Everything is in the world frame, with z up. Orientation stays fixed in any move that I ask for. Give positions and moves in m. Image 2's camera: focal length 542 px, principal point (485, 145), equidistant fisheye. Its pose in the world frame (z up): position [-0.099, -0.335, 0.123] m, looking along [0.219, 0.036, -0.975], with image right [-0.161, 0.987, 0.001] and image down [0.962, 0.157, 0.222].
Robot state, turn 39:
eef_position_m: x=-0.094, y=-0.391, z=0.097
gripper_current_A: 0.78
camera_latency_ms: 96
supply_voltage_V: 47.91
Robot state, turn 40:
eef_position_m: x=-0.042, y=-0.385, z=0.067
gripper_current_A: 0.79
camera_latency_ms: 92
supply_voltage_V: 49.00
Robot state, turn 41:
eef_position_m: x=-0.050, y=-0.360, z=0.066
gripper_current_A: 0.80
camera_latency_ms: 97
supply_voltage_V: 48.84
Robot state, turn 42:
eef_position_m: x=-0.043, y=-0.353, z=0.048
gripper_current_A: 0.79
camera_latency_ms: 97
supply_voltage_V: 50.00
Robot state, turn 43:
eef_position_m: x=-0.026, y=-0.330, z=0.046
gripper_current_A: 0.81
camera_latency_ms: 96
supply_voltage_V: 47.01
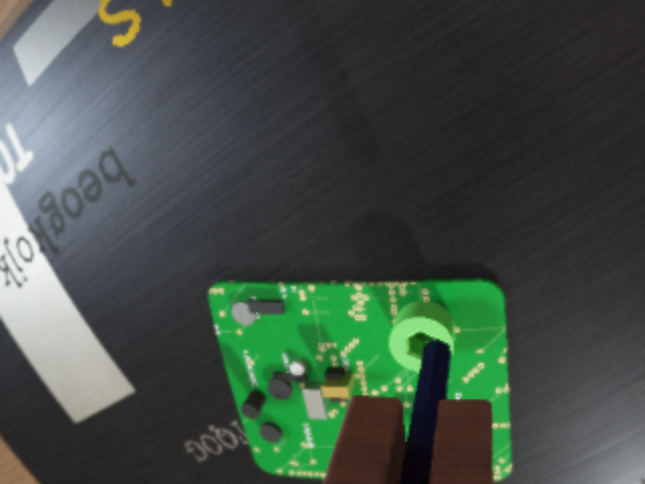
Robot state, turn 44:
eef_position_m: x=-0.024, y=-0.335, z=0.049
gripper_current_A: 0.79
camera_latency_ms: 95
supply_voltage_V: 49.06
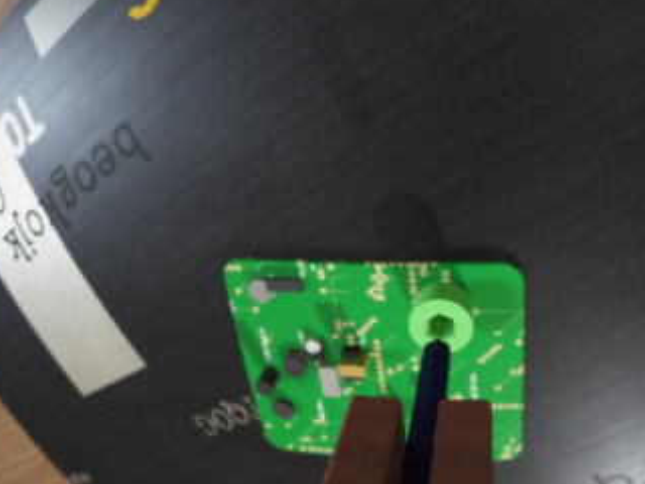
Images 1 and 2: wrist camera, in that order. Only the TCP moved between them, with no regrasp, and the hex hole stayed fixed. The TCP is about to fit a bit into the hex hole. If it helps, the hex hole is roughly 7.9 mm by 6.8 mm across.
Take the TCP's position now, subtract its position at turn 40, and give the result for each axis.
x=0.018, y=0.050, z=-0.018

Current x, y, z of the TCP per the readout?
x=-0.024, y=-0.335, z=0.049

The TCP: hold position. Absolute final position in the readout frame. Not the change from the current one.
x=-0.024, y=-0.335, z=0.049
